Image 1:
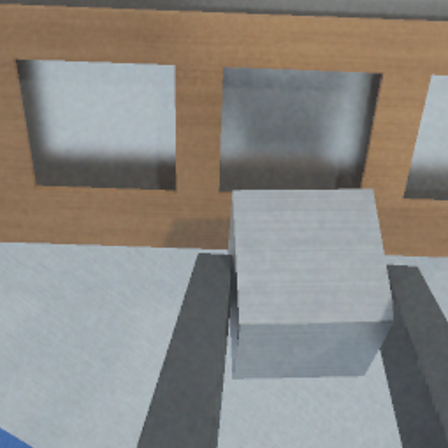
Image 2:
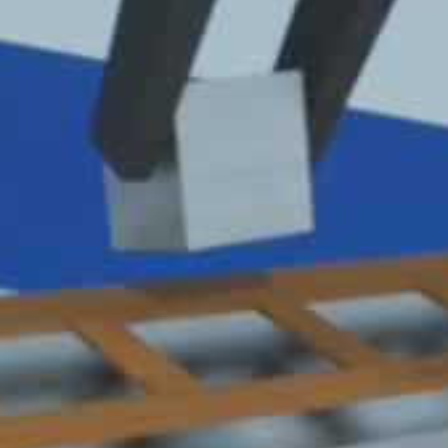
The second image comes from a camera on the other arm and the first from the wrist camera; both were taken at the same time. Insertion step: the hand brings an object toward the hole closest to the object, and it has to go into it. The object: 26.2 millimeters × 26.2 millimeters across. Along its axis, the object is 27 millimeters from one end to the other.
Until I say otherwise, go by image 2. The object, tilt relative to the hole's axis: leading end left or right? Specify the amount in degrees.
Right, 14°
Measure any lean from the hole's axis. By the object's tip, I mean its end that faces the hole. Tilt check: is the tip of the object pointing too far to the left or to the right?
right
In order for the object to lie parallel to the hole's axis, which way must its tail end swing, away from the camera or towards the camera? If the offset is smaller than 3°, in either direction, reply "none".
Towards
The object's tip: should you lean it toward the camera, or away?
away
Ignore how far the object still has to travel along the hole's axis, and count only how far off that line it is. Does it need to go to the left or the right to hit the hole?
right
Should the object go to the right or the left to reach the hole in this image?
The right
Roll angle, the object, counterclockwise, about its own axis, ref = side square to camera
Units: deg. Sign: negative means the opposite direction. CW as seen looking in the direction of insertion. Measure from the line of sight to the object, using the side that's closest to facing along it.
+33
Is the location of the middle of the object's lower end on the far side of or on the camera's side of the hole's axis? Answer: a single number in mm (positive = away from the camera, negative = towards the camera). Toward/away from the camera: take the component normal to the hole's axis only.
+9
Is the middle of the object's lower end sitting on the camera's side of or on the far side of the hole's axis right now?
Far side
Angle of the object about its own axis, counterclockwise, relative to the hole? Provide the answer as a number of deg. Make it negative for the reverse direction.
0
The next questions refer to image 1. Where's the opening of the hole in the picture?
[295, 138]
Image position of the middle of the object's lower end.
[294, 226]
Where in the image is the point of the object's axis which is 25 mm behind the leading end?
[306, 342]
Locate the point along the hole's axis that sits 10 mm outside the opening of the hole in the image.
[298, 166]
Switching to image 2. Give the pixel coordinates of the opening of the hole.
[232, 342]
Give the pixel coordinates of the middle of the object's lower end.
[210, 240]
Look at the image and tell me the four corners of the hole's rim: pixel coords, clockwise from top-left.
[115, 318], [255, 302], [352, 366], [206, 387]
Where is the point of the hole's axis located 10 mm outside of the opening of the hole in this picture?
[240, 289]
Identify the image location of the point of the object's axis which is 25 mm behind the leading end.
[197, 95]
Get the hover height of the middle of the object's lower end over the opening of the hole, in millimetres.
15 mm
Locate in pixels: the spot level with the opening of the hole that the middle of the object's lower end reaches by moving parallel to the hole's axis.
[199, 318]
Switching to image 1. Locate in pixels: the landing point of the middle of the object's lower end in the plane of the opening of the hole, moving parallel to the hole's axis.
[290, 182]
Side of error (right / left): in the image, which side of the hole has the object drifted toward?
Left
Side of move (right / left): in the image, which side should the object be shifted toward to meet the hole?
Right
